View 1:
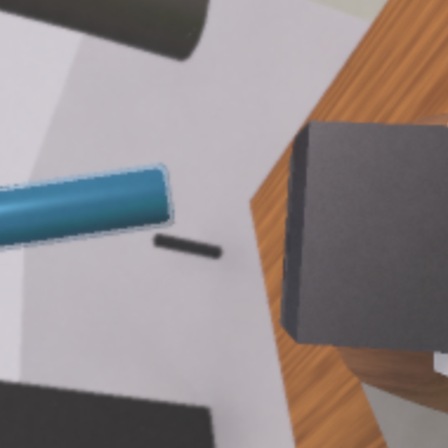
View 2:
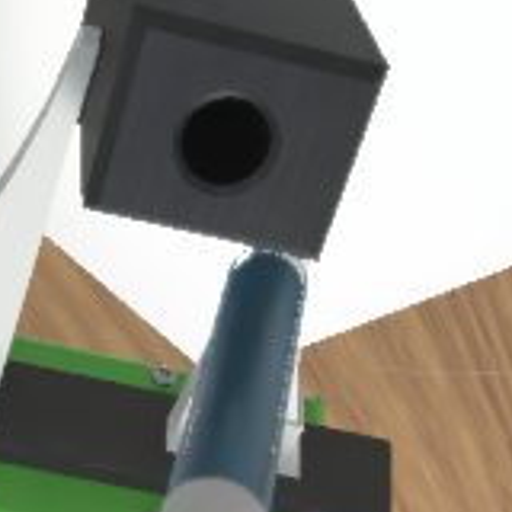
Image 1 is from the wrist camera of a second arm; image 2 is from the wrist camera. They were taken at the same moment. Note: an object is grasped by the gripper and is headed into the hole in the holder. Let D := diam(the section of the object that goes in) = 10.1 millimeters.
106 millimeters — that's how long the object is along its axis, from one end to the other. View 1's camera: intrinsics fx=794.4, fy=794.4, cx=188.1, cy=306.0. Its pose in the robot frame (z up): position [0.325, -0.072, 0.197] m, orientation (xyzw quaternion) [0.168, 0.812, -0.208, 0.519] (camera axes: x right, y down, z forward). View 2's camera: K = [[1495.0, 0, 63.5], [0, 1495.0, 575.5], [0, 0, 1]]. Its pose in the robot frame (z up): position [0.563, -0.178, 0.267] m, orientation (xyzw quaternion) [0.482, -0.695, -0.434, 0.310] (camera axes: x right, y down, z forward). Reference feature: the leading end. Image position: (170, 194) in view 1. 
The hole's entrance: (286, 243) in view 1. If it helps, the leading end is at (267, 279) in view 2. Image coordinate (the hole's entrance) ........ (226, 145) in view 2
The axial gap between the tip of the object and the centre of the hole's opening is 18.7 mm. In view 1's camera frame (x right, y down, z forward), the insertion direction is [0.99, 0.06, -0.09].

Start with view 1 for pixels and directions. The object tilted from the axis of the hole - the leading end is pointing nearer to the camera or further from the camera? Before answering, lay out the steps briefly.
If it were straight, the object would be seen about 97° from end-on
It's seen about 92° from end-on
Its back end leans 97 - 92 = 5° nearer to the camera, so its leading end points further from the camera
Answer: Further

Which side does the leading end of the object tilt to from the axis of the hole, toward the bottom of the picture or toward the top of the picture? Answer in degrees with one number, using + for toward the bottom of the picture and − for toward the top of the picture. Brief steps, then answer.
Leading end at (170, 194)
20 mm back along its center line: (45, 212)
If it were straight, that would be at (46, 188)
The difference has a component of 24.1 px toward the bottom of the picture
At about 6.35 px/mm, that's 24.1 / 6.35 = 3.8 mm
Its back end leans asin(3.8 / 20) = 11° that way, so its leading end points toward the top of the picture
Answer: -11

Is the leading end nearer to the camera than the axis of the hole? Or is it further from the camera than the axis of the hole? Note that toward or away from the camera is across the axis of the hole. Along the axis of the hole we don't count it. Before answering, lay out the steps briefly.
View 1: leading end at (170, 194), hole at (286, 243)
View 2: leading end at (267, 279), hole at (226, 145)
Let g be the gap along the axis, d the offset away from view 1's camera, and s the offset downward in view 1
s ≈ -7.0 mm
In view 1 it looks 18.5 mm out along the axis: 1.0 g + 0.03 d = 18.5
In view 2 it looks 16.6 mm out along the axis: 0.36 g - 0.76 d - 0.54 s = 16.6
Solving: g = 18.7 mm, d = -8.0 mm
Answer: Nearer
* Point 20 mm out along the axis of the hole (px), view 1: (166, 237)
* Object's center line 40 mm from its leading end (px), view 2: (228, 453)
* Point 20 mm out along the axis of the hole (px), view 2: (241, 207)
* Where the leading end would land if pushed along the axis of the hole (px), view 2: (252, 216)
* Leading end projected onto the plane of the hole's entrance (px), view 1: (290, 199)

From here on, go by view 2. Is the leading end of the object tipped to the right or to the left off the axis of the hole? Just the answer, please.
Right

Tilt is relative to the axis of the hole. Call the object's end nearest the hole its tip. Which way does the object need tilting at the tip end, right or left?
Left
